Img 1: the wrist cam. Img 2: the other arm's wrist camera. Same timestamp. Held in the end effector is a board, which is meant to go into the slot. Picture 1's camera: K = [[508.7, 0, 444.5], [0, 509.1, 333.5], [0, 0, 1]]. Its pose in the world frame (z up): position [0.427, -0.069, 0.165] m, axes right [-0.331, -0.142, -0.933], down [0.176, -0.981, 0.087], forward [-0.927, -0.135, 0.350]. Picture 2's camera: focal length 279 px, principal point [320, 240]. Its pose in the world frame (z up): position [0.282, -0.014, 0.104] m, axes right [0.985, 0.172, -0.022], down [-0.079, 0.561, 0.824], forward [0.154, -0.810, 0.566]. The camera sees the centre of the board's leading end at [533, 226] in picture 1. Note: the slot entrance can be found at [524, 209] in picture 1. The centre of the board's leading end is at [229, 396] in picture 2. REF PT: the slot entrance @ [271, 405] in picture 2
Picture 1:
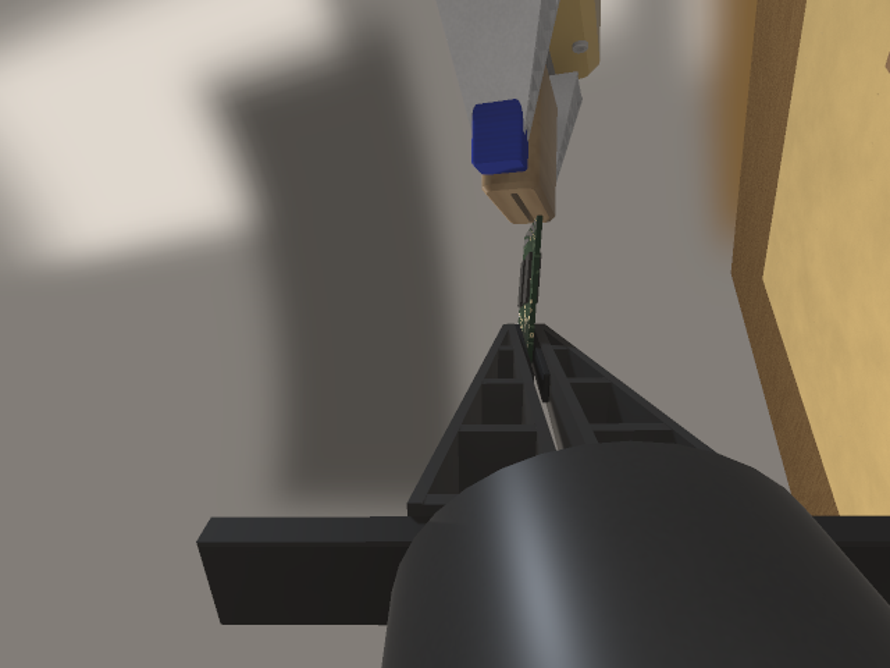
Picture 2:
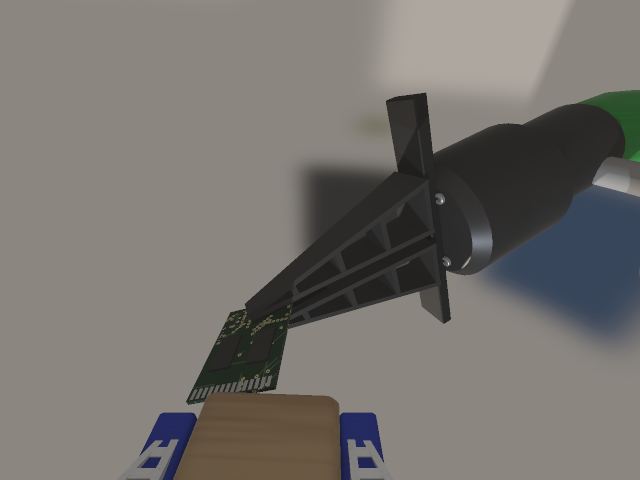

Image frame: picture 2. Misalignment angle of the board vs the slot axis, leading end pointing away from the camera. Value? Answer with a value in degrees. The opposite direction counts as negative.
-3
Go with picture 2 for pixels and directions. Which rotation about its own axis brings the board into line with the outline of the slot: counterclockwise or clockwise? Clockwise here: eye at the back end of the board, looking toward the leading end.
counterclockwise
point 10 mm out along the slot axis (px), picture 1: [523, 243]
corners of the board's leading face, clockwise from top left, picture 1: [537, 214], [543, 215], [529, 236], [524, 236]
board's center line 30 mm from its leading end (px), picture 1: [525, 322]
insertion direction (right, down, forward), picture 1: [0.03, -1.00, 0.03]
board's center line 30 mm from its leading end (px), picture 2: [254, 326]
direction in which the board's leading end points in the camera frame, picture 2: [-0.04, 0.43, -0.90]
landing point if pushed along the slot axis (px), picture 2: [227, 402]
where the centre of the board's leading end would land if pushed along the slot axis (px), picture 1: [533, 220]
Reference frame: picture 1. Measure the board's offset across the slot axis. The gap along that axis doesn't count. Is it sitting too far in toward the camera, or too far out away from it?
Too far out away from it
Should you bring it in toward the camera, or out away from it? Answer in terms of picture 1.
In toward the camera
